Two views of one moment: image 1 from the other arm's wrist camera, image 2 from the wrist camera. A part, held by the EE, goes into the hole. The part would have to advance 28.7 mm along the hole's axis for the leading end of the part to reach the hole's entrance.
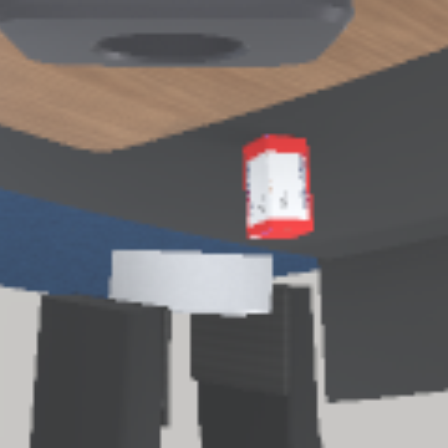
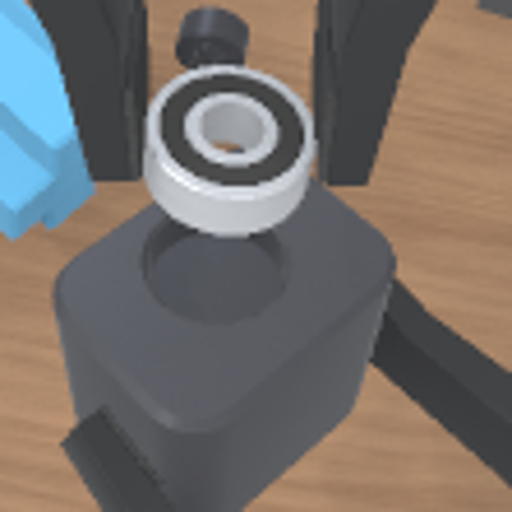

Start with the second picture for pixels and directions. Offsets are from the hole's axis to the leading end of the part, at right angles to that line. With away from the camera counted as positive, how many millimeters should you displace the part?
5.3 mm
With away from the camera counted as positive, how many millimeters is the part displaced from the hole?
-5.3 mm
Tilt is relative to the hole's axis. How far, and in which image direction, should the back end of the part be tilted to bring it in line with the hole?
4.8° to the left
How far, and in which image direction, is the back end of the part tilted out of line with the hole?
4.8° to the right
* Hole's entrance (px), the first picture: (170, 49)
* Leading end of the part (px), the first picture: (193, 254)
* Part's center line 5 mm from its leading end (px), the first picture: (190, 291)
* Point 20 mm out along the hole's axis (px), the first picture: (168, 190)
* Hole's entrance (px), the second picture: (216, 260)
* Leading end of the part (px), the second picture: (225, 166)
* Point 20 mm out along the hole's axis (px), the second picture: (220, 176)
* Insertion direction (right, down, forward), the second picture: [-0.02, 0.65, 0.76]
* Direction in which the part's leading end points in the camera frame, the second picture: [-0.10, 0.63, 0.77]
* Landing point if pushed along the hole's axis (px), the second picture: (219, 290)
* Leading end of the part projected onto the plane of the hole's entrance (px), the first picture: (194, 44)
